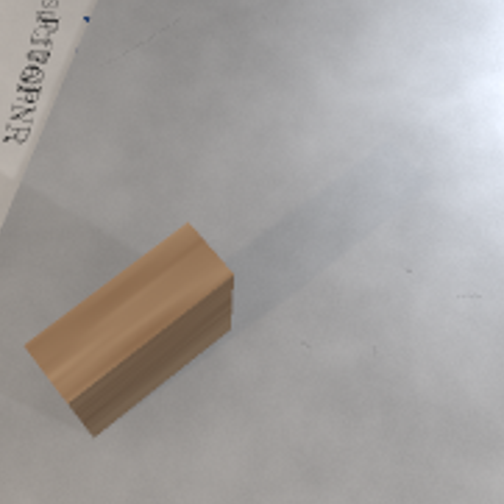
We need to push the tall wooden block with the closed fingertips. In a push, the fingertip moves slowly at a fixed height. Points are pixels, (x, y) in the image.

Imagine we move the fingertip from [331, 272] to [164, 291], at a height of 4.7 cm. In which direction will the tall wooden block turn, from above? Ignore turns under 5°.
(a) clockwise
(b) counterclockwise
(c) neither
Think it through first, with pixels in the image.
In the image, it goes mostly left.
The center of mass is at [138, 336]. Projected to the push's height, it's at [134, 323].
The push's line passes above the center of mass.
Pushing left, above the center of mass, turns it counterclockwise.
Answer: b
